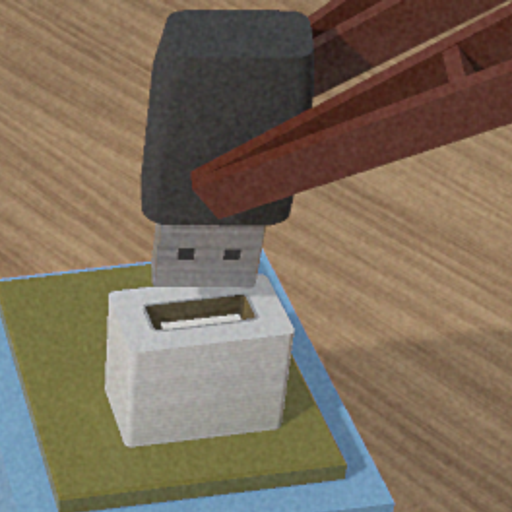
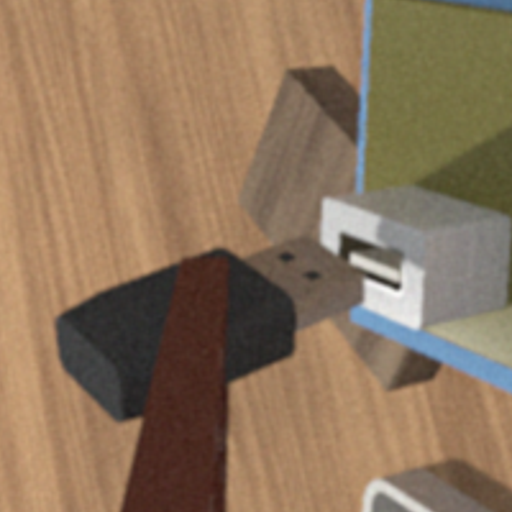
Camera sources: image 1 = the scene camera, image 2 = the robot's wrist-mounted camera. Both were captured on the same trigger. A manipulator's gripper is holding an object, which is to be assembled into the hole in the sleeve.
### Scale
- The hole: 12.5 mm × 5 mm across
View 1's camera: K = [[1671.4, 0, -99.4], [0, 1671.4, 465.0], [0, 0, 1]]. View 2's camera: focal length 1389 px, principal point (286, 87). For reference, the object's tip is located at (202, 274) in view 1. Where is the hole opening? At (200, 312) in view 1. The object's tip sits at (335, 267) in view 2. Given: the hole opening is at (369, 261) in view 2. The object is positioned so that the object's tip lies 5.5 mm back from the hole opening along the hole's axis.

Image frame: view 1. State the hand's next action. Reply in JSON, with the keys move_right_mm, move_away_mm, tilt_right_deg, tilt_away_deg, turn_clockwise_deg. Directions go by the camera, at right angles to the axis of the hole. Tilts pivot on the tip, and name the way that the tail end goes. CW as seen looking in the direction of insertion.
{"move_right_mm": 0.1, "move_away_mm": 0.0, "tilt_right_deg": -3, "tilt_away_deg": 10, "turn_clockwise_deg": -11}
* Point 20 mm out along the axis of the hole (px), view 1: (212, 169)
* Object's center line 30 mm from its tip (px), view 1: (233, 74)
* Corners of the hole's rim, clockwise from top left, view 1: (144, 306), (244, 294), (256, 318), (154, 330)
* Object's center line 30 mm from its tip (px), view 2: (128, 351)
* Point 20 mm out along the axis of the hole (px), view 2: (240, 285)
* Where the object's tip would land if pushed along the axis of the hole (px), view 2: (369, 260)
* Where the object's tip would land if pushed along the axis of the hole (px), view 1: (199, 312)

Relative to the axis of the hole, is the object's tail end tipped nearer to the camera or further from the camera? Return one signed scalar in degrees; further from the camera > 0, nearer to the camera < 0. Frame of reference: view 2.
5

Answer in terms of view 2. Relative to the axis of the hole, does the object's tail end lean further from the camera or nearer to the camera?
Further
